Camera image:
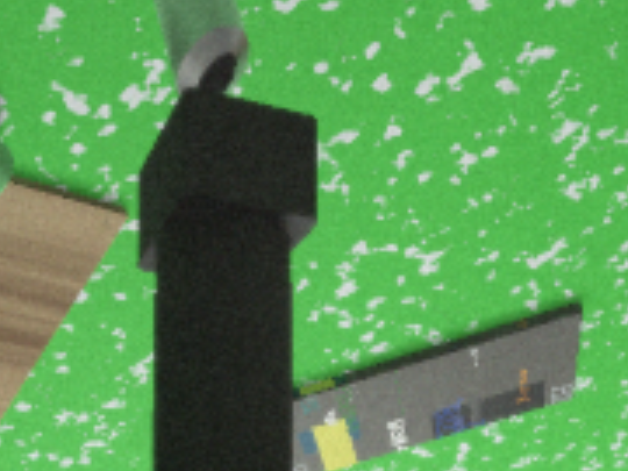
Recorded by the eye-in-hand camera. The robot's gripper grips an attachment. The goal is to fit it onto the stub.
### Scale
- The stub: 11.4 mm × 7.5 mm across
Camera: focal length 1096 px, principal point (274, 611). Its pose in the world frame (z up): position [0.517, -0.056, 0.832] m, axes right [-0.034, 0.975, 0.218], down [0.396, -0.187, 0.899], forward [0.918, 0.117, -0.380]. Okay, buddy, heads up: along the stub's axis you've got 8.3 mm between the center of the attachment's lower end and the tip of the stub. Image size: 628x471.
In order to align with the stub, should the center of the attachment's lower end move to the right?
Yes
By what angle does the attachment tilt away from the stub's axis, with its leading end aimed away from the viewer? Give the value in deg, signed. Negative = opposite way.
-14
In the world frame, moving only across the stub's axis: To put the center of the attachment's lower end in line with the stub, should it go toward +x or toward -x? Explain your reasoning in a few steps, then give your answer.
Move to the right ≈ 1.0 mm, along [-0.20, 0.98, 0.00]
Move away from the viewer ≈ -1.3 mm, along [0.98, 0.20, 0.00]
x: 1.0 × -0.2 + -1.3 × 0.98 = -1.5 mm
So: -x
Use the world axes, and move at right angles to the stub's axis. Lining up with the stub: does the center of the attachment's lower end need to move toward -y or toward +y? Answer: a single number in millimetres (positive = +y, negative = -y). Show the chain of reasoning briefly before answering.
Move to the right ≈ 1.0 mm, along [-0.20, 0.98, 0.00]
Move away from the viewer ≈ -1.3 mm, along [0.98, 0.20, 0.00]
y: 1.0 × 0.98 + -1.3 × 0.2 = 0.7 mm
So: 0.7
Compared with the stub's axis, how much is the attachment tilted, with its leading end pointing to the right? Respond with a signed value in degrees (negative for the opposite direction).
15
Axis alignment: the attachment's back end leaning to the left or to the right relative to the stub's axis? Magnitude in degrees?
Left, 15 degrees
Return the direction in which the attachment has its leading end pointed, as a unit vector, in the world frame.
[-0.27, 0.20, -0.94]
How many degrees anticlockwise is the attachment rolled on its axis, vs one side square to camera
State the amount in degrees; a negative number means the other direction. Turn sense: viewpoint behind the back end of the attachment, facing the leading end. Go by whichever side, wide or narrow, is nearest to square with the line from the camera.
-19
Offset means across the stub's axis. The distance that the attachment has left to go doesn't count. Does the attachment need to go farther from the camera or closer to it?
Closer to the camera, by 1.3 mm.
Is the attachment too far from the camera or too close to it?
Too far from the camera, by 1.3 mm.
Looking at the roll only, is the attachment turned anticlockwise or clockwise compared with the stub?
Anticlockwise
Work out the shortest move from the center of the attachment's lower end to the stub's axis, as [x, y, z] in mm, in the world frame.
[-1.5, 0.8, 0.0]
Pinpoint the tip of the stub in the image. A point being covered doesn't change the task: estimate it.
(215, 80)
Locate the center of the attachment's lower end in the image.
(224, 146)
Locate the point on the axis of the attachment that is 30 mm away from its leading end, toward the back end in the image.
(222, 407)
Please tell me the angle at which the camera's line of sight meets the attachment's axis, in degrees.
60 degrees
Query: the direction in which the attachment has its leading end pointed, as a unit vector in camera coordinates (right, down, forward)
[0.00, -0.99, 0.13]
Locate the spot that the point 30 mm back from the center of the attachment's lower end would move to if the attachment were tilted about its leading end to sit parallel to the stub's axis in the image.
(284, 365)
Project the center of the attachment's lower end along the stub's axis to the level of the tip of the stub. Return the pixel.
(209, 92)
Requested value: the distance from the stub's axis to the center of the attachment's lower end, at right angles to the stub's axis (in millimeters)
1.7 mm
